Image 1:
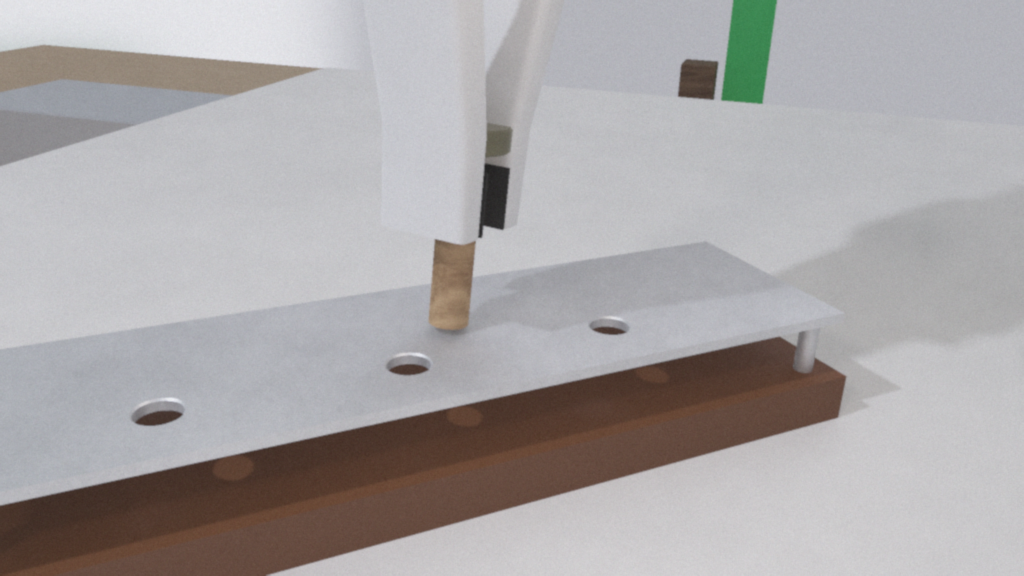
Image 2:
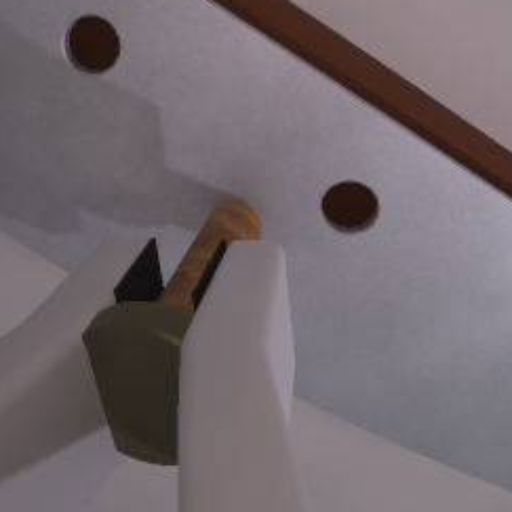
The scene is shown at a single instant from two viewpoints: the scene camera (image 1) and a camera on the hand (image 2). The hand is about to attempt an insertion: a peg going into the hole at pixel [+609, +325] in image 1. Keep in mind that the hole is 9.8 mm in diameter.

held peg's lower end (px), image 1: x=448, y=322
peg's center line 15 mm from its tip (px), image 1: x=453, y=262
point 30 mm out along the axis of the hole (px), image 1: x=619, y=208
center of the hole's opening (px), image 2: x=90, y=45
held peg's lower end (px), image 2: x=234, y=227
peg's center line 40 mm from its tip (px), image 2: x=163, y=364
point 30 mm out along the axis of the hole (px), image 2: x=16, y=97
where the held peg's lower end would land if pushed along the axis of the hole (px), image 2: x=235, y=223
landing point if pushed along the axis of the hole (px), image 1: x=448, y=328
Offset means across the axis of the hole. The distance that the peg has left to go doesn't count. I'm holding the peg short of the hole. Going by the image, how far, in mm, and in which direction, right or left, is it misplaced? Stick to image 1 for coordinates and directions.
39.0 mm, left
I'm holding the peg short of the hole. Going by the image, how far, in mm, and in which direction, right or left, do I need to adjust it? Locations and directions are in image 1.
39.0 mm, right
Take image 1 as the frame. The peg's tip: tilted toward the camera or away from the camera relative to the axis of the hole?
toward
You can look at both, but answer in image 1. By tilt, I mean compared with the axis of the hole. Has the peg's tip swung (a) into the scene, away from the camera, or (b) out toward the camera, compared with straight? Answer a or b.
b
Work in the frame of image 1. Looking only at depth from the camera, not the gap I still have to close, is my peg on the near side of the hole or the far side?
It's on the near side.
